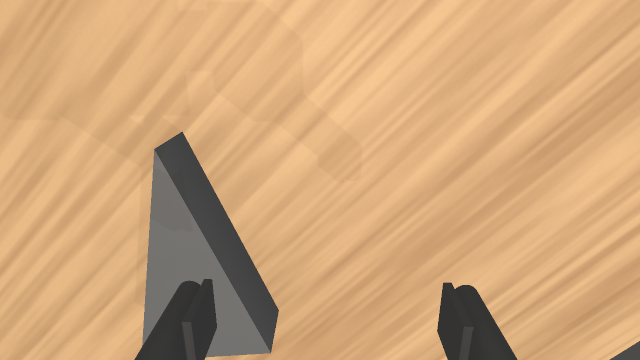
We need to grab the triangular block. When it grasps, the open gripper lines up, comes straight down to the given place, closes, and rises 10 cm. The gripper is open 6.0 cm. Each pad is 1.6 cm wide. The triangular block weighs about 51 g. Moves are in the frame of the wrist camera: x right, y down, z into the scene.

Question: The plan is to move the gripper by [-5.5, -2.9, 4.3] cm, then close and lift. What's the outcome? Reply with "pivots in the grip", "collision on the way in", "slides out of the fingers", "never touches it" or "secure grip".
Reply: secure grip
